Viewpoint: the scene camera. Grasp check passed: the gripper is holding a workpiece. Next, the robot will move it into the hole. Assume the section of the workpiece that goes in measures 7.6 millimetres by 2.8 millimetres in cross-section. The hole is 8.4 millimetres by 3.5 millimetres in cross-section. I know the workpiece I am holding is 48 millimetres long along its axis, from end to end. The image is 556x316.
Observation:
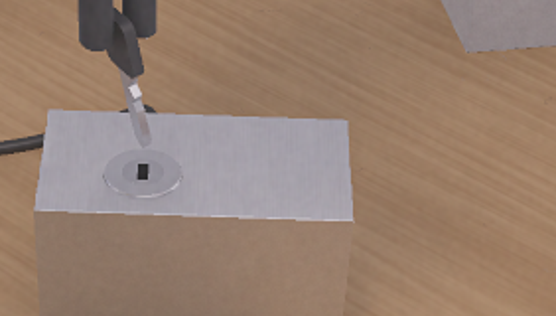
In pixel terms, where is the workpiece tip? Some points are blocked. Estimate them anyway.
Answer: [145, 144]

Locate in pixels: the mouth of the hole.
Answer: [143, 171]

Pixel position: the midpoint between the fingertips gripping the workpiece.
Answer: [118, 35]

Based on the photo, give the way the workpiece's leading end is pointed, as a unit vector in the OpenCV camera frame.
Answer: [0.17, 0.72, 0.67]

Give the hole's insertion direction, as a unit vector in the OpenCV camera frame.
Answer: [-0.03, 0.70, 0.71]

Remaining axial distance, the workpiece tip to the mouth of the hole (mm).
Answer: 8.3 mm

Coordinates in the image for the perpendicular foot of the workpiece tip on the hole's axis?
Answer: [143, 151]

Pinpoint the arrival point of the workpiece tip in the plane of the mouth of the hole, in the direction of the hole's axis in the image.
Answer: [145, 165]

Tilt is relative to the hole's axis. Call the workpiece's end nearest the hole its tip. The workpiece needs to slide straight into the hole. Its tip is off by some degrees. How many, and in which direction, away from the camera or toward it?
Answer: 3 degrees, toward the camera.

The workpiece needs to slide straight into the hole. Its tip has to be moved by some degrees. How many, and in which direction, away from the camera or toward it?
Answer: 3 degrees, away from the camera.

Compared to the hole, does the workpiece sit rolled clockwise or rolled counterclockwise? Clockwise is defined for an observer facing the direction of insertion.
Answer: counterclockwise

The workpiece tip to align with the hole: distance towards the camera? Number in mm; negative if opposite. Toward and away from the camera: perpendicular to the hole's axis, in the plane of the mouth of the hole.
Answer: 3.6

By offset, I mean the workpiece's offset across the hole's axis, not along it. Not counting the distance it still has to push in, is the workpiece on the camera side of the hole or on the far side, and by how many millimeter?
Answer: On the far side, 3.6 mm.

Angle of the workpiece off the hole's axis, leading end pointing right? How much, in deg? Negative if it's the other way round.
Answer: 11

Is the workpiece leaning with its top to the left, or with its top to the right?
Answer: Top to the left
